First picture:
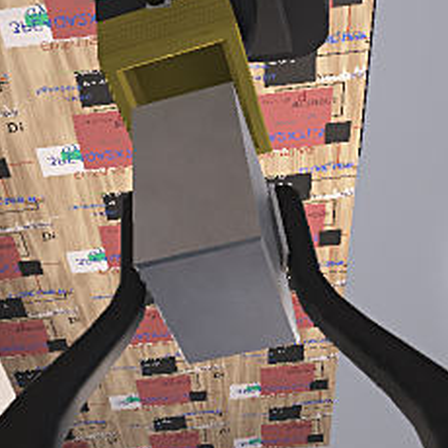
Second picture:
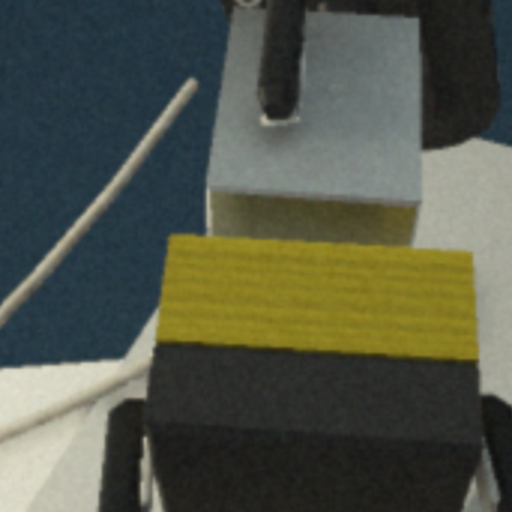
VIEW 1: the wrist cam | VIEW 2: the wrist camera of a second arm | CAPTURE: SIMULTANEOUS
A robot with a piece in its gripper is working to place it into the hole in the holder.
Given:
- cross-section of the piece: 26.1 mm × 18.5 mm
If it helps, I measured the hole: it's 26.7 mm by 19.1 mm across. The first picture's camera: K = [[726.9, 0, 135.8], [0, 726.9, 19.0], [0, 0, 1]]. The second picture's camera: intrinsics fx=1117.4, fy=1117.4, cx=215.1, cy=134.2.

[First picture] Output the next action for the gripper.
Swing the piece's back end 4° right, pivoting on its leading end. Move the piece 0.6 mm left and 1.3 mm to the near side. Then guide it straight in.
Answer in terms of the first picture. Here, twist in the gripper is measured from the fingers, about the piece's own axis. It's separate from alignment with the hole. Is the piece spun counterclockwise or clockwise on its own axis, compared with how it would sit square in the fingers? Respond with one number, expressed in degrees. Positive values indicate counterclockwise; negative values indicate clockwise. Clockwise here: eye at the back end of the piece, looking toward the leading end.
16
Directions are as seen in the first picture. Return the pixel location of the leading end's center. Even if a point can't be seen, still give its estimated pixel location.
[201, 144]
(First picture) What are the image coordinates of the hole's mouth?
[190, 111]
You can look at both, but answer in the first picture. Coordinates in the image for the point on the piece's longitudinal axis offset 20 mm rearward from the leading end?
[211, 230]
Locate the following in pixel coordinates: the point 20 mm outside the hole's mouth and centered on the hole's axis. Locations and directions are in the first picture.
[206, 187]
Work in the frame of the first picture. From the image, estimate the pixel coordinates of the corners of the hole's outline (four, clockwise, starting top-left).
[123, 73], [222, 44], [252, 145], [162, 170]
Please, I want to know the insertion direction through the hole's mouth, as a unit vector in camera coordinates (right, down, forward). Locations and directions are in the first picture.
[-0.08, -0.55, 0.83]
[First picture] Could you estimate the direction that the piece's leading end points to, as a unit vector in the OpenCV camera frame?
[-0.01, -0.56, 0.83]
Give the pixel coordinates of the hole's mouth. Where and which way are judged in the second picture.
[316, 301]
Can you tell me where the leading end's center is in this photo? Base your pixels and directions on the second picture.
[309, 242]
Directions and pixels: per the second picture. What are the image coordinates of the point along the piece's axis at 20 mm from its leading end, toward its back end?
[317, 128]
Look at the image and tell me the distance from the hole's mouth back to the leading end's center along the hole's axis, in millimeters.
8.2
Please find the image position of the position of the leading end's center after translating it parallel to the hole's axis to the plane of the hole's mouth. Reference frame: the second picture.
[306, 299]
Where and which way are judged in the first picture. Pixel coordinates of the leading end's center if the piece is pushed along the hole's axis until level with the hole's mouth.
[194, 115]
